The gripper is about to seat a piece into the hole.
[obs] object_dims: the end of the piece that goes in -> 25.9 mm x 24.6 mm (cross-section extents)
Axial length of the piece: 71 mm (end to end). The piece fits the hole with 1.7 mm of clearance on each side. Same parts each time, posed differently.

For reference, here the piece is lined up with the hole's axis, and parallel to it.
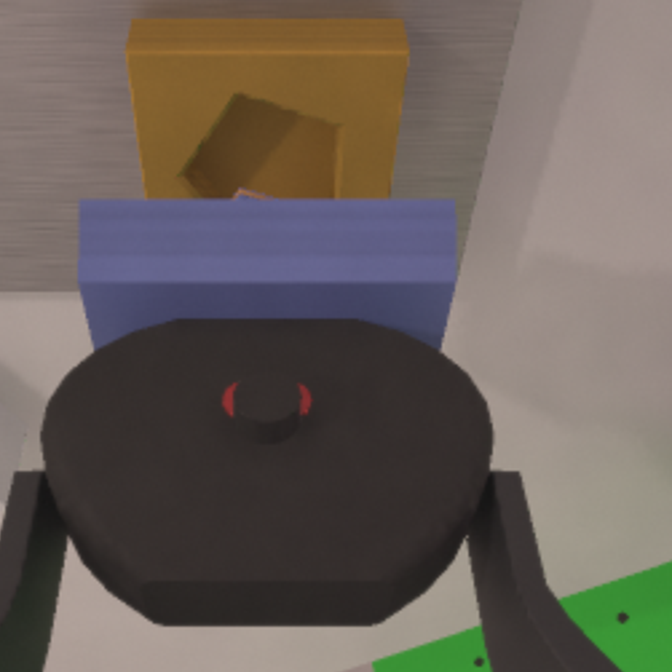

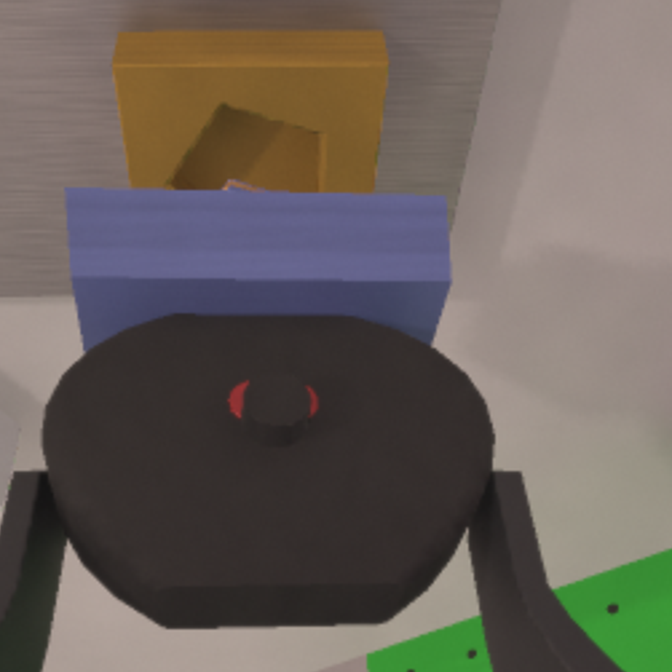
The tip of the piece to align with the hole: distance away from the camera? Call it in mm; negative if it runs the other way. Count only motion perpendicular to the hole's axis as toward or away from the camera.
5.1

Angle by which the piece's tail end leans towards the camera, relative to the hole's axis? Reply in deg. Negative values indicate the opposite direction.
-1.7

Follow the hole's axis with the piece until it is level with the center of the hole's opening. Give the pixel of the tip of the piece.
(252, 160)

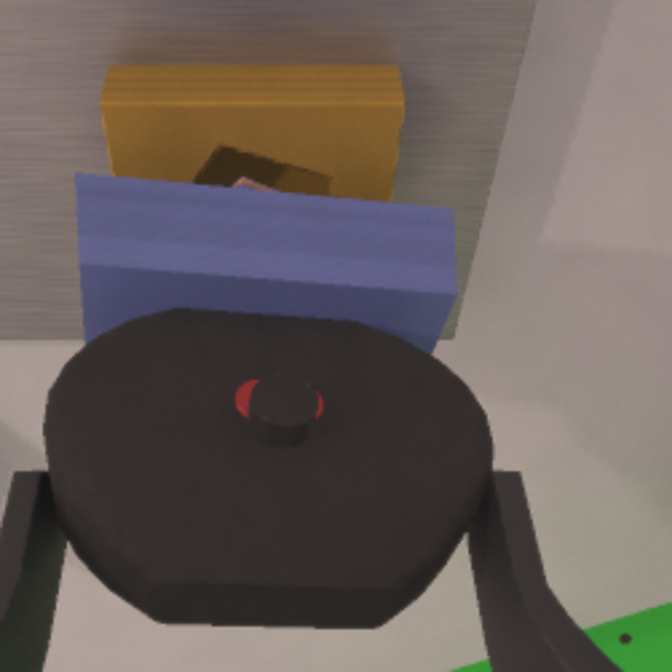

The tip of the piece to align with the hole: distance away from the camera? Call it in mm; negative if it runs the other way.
2.6

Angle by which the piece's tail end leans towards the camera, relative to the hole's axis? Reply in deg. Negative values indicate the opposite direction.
-2.4

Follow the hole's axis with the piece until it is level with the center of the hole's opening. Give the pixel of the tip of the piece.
(258, 217)

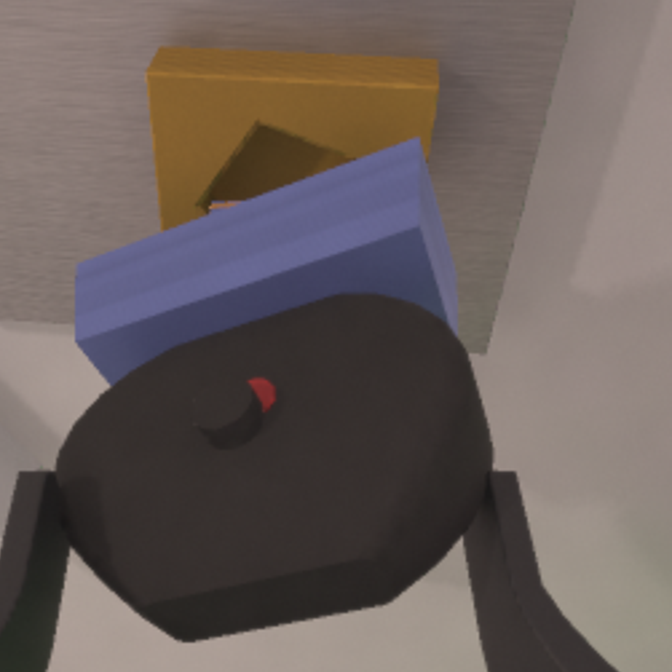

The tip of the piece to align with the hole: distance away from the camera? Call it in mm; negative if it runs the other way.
-1.0

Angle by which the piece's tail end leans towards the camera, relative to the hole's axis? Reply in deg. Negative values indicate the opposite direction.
-5.0

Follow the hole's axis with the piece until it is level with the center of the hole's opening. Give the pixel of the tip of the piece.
(272, 215)

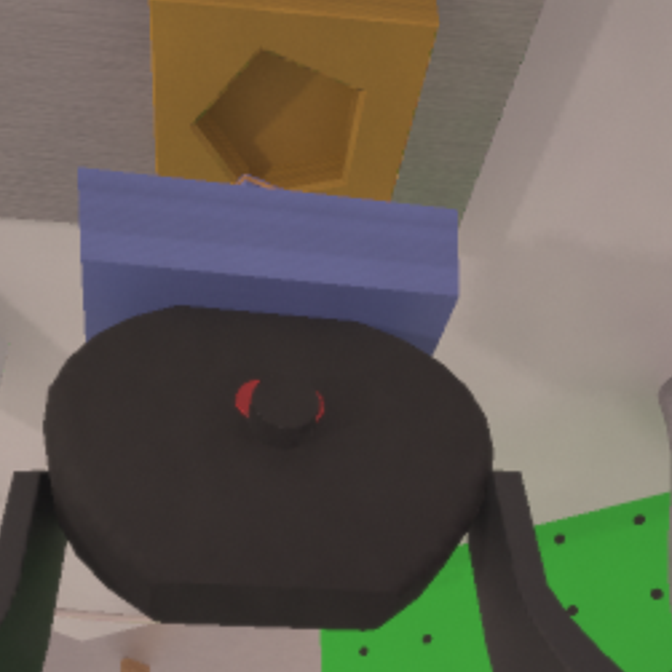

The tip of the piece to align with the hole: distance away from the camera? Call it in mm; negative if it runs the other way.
0.2

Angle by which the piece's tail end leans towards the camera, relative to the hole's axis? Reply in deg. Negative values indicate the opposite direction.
4.8

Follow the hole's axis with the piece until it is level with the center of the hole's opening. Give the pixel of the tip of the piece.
(262, 133)

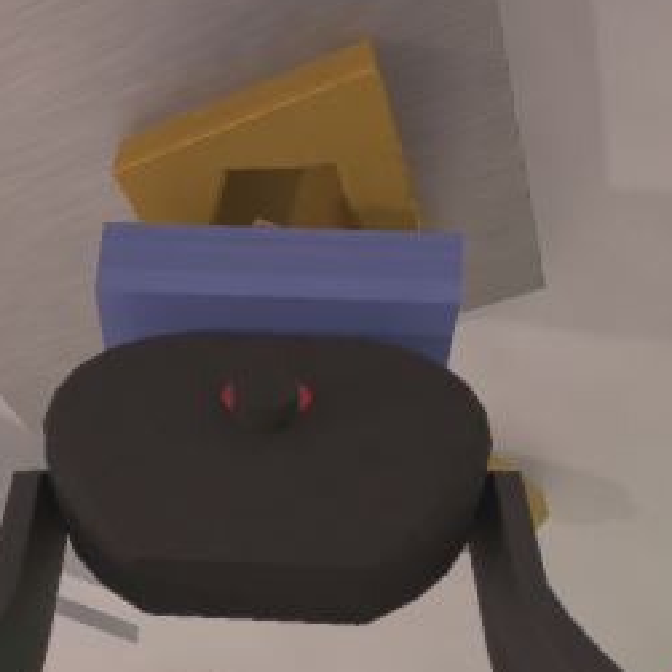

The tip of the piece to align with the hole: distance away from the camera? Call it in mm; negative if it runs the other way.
-2.8

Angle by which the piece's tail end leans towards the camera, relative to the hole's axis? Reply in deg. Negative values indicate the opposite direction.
2.7

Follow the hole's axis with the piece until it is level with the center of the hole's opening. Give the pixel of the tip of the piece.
(283, 253)

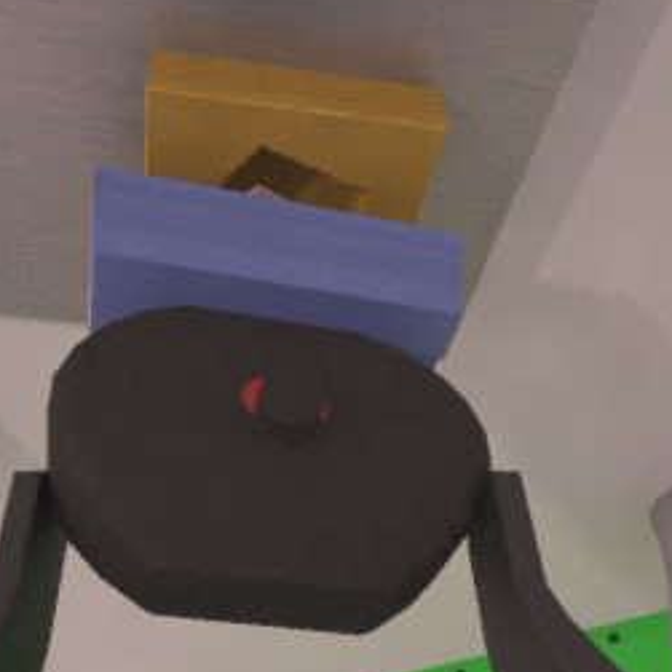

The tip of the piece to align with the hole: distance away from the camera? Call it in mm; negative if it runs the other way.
0.6

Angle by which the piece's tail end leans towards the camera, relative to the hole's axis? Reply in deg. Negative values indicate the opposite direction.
0.0

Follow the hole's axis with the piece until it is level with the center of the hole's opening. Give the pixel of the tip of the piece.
(267, 231)

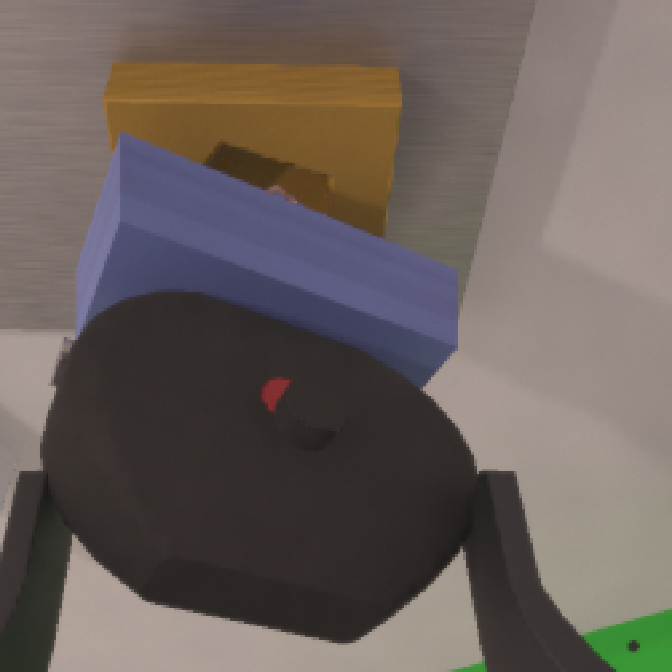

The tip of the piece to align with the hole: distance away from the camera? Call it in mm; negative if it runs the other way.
1.7

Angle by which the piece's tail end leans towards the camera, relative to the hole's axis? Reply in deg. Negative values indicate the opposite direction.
0.1

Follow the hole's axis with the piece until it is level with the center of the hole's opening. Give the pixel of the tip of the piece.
(268, 220)
